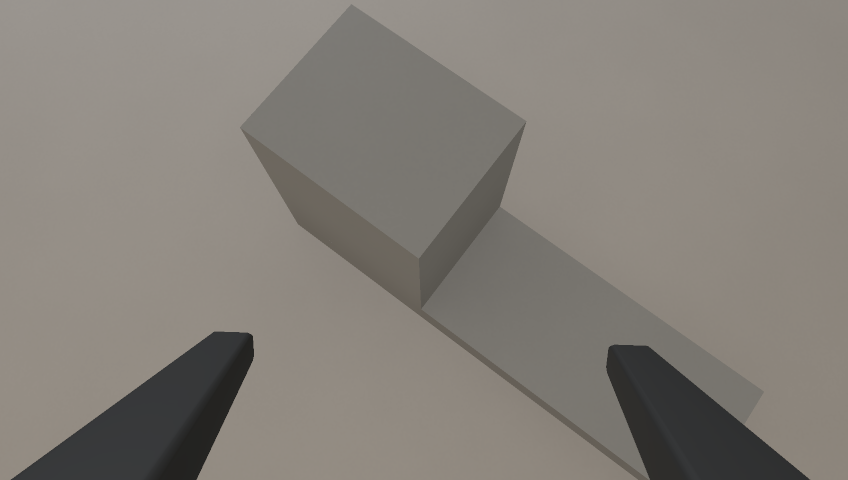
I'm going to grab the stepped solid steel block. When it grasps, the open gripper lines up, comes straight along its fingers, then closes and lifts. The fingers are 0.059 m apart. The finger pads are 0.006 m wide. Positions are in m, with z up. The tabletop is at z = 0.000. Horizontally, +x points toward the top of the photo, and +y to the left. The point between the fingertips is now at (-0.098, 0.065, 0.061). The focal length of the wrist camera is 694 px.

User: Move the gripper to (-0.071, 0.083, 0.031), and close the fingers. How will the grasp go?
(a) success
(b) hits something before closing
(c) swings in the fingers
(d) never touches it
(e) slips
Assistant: e

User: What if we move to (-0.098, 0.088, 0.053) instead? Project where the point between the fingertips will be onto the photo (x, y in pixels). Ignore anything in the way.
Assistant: (299, 357)

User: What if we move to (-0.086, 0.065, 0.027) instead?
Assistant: (429, 315)

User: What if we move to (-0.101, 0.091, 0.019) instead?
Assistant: (310, 386)
